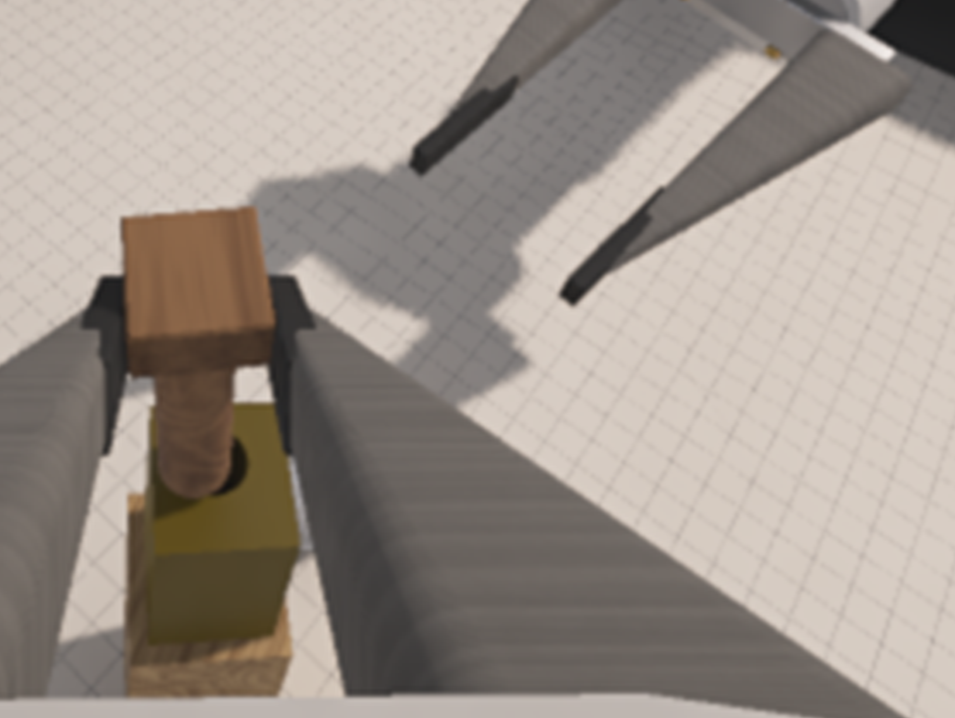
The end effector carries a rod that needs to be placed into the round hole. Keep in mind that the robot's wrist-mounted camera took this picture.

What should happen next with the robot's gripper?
Swing the rod's back end 2 degrees right and 6 degrees away from the camera, pivoting on its tip. Shift the rod 4 mm right and 2 mm away from the camera. Then slide it straight in.

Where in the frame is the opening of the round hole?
[213, 461]

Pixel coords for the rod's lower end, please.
[194, 464]

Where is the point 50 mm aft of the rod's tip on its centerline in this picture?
[194, 341]

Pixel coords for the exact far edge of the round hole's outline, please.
[217, 428]

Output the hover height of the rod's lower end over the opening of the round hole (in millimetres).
3 mm

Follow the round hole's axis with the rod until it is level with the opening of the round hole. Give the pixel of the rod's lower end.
[193, 471]

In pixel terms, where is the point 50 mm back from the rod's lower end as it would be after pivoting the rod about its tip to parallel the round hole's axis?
[212, 312]
